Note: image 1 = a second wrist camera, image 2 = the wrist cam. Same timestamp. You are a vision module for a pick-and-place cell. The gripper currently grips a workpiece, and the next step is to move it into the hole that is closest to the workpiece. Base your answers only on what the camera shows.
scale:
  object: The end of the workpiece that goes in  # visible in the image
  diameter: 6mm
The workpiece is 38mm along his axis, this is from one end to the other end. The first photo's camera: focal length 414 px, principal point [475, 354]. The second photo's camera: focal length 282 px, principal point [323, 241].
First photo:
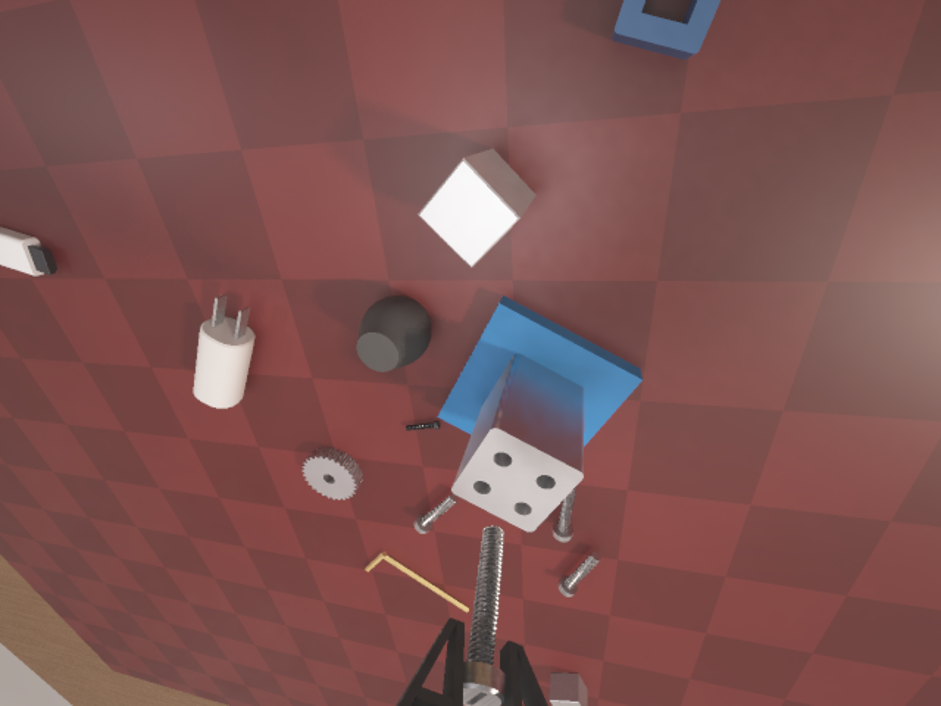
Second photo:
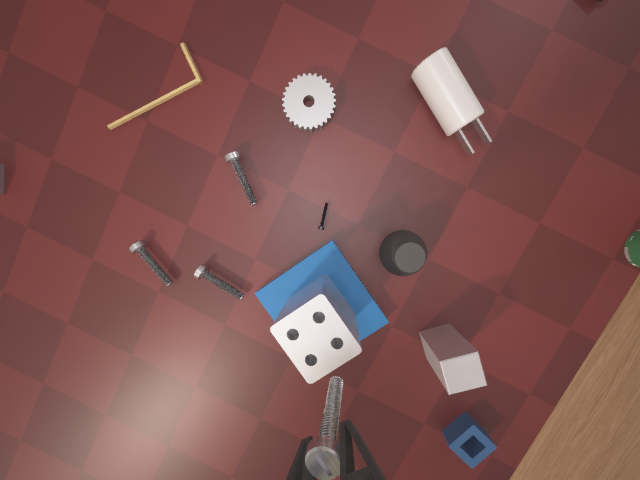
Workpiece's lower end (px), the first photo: [493, 531]
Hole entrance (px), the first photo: [502, 459]
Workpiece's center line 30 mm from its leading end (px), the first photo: [481, 653]
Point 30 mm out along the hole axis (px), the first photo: [484, 533]
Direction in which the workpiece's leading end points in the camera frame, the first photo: [0.13, -0.54, 0.83]
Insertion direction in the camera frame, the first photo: [0.23, -0.48, 0.85]
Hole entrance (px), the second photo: [337, 343]
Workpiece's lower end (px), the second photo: [336, 382]
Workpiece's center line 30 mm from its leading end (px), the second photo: [327, 441]
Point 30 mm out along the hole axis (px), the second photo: [336, 375]
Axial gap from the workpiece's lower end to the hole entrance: 29.8 mm
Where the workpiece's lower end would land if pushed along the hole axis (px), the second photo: [336, 348]
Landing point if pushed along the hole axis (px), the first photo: [510, 457]

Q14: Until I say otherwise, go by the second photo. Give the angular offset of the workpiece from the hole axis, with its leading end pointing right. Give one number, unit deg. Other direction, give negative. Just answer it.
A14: 6

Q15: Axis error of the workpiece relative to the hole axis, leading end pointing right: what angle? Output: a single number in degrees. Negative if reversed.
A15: 6

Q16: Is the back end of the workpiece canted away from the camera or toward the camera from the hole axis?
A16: Away

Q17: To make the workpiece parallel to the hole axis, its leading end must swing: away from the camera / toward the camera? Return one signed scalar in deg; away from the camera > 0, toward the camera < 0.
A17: 4

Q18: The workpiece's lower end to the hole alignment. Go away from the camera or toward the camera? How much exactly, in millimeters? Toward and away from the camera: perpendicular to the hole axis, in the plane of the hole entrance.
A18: Toward, 3.1 mm

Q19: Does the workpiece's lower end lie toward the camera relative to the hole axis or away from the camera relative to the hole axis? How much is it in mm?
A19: Away, 3.1 mm

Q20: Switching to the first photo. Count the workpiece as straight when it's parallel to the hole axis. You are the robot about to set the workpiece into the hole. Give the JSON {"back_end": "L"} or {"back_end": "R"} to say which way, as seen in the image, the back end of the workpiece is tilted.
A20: {"back_end": "R"}
